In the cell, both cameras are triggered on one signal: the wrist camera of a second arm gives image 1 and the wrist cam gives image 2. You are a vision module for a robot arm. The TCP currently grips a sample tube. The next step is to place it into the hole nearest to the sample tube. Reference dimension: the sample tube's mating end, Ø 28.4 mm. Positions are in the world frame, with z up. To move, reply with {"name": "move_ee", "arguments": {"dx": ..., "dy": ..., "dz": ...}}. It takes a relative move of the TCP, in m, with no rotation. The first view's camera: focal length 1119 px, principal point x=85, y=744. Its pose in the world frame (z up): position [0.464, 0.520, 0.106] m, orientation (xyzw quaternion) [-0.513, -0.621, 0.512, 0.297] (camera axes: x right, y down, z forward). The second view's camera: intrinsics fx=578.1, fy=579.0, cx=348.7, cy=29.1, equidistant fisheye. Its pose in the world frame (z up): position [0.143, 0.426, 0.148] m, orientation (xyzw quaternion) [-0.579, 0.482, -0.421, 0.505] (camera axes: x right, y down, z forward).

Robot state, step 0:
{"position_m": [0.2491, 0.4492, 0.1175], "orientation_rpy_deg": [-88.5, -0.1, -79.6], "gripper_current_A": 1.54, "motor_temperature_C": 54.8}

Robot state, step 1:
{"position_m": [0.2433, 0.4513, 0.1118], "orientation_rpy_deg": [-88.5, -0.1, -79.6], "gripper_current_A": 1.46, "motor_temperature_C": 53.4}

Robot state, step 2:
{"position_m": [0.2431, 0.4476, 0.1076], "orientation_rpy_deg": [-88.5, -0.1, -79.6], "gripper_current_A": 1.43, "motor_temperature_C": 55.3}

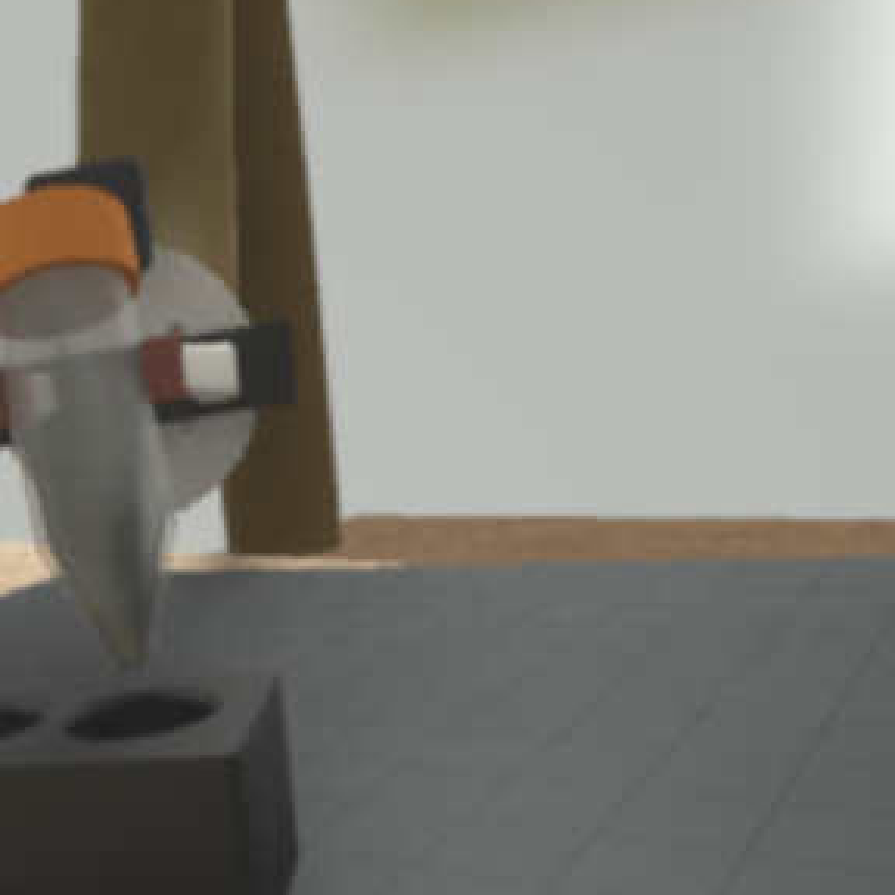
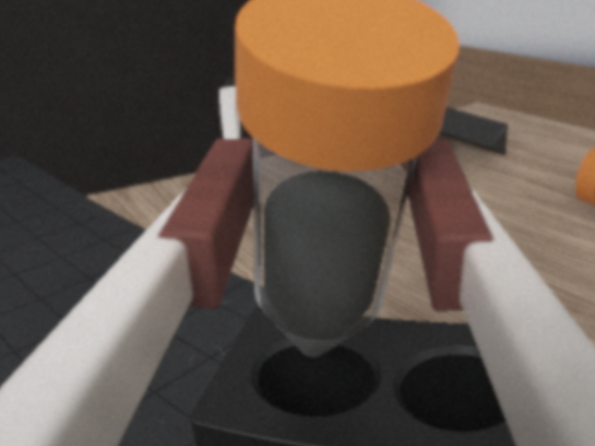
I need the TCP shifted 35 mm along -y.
{"name": "move_ee", "arguments": {"dx": 0.0000, "dy": -0.0350, "dz": 0.0000}}
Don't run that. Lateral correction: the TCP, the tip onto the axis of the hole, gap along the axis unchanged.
{"name": "move_ee", "arguments": {"dx": 0.0006, "dy": -0.0003, "dz": 0.0000}}
